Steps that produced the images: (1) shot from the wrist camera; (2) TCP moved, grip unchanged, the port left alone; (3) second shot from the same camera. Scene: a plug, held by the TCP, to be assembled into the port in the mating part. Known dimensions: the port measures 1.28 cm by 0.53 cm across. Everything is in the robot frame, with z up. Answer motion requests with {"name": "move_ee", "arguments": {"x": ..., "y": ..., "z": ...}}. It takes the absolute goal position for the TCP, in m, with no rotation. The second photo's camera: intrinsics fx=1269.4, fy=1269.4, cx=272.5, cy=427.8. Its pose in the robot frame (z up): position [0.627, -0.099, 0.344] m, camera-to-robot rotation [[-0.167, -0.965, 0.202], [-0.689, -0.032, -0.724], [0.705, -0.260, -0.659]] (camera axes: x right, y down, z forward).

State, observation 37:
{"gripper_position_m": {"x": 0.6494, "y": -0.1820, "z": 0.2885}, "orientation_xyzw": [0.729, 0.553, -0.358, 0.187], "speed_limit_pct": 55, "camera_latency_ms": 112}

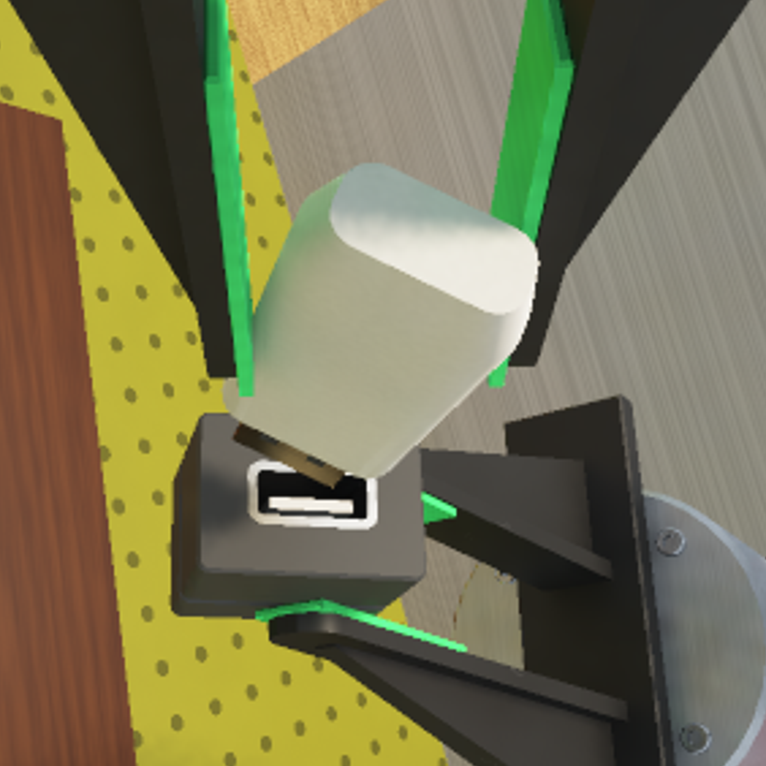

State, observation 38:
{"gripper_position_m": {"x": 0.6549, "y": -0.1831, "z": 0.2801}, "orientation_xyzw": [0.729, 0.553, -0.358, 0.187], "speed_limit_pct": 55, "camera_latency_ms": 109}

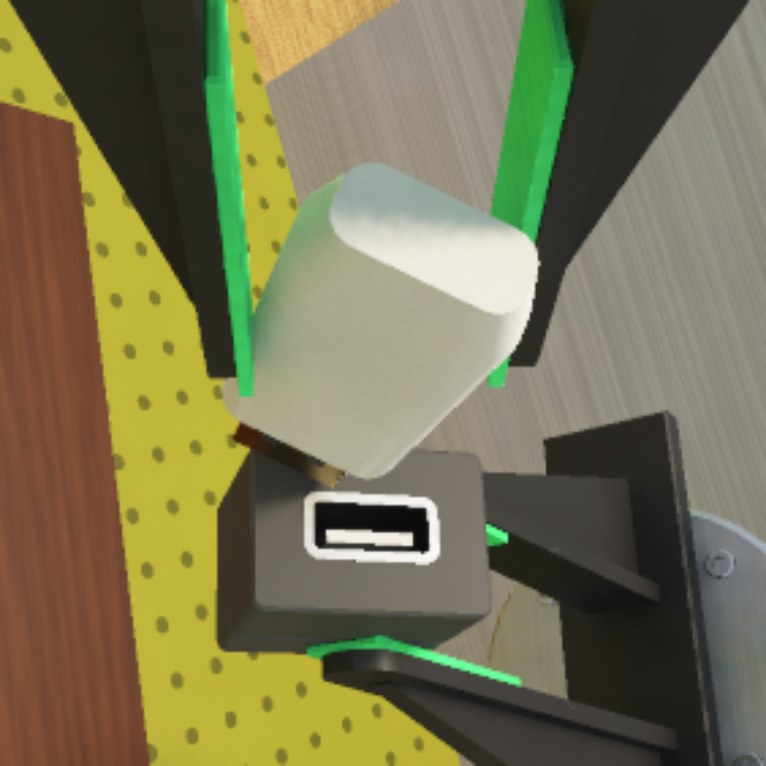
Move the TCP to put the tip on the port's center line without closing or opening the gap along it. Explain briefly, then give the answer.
Now at {"x": 0.6549, "y": -0.1831, "z": 0.2801}
Move by {"x": -0.0095, "y": -0.0057, "z": 0.0050}
x: 0.6549 - 0.0095 = 0.6454
y: -0.1831 - 0.0057 = -0.1888
z: 0.2801 + 0.0050 = 0.2851
Answer: {"name": "move_ee", "arguments": {"x": 0.6454, "y": -0.1888, "z": 0.2851}}
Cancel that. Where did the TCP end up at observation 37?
{"x": 0.6494, "y": -0.1820, "z": 0.2885}
